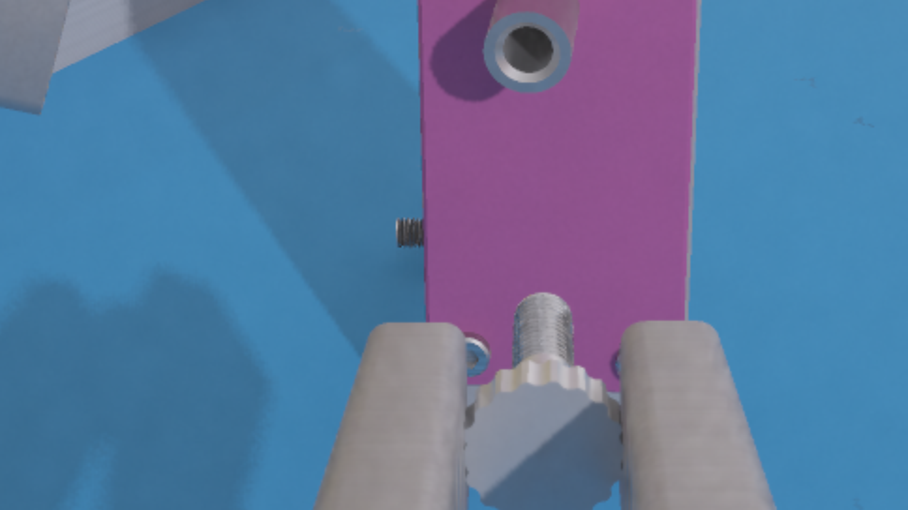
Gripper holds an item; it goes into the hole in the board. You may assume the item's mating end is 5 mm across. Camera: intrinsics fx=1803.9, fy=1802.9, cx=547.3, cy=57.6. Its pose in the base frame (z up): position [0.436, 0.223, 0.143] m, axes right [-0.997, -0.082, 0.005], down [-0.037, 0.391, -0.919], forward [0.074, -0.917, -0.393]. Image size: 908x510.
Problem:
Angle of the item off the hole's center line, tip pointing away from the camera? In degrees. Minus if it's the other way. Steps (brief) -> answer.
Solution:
If it were straight, the item would be seen about 32° from end-on
It's seen about 27° from end-on
Its tail end leans 32 - 27 = 5° closer to the camera, so its tip points farther from the camera
So: 5

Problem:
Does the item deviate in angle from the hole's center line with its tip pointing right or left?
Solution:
left

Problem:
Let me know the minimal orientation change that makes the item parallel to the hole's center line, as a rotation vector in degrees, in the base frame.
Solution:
[-4, 0, -5]

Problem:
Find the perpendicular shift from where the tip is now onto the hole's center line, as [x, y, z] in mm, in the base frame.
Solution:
[6.4, 0.0, 0.5]

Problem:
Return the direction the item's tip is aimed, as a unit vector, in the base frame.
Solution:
[0.09, -0.99, -0.07]

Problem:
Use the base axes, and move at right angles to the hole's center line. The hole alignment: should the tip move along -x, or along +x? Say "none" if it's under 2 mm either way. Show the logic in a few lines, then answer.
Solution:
Move right ≈ -6.4 mm, along [-0.98, 0.00, -0.17]
Move farther from the camera ≈ 0.6 mm, along [0.17, 0.00, -0.98]
x: -6.4 × -0.98 + 0.6 × 0.17 = 6.4 mm
So: +x

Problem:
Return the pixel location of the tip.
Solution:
(542, 317)

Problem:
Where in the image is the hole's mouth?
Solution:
(527, 52)

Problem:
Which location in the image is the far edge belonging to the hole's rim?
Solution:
(522, 75)

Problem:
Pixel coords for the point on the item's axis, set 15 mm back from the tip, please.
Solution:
(543, 409)

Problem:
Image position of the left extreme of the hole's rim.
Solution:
(502, 47)

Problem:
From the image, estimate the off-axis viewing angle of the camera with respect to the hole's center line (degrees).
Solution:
24

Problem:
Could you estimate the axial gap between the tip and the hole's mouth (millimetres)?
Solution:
55.0

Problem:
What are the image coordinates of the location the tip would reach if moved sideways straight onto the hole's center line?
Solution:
(466, 308)

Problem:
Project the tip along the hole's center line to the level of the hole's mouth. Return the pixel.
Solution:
(584, 59)

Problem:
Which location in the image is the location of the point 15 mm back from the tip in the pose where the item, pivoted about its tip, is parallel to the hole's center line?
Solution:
(526, 421)

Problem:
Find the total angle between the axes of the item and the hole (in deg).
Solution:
7

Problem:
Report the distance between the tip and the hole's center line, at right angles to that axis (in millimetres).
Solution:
6.4
